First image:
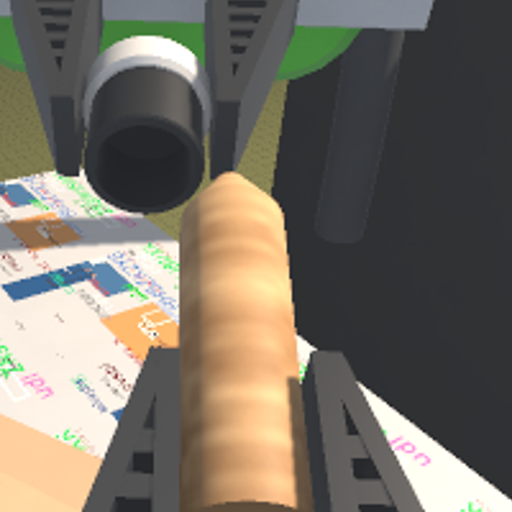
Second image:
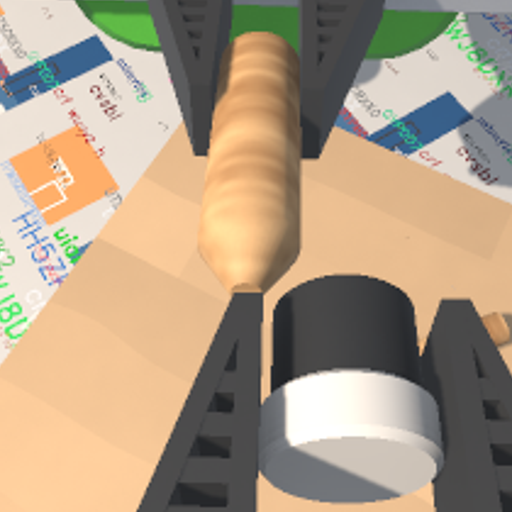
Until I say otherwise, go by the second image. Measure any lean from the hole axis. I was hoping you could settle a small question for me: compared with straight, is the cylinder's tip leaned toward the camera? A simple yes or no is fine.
Yes
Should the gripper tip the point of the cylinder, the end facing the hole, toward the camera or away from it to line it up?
Away from it
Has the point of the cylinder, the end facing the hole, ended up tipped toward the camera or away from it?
Toward the camera
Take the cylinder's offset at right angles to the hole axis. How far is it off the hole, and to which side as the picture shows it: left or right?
14 mm to the left
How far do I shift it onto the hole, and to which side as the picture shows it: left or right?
14 mm to the right
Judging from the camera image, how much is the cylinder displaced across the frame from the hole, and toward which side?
14 mm toward the left
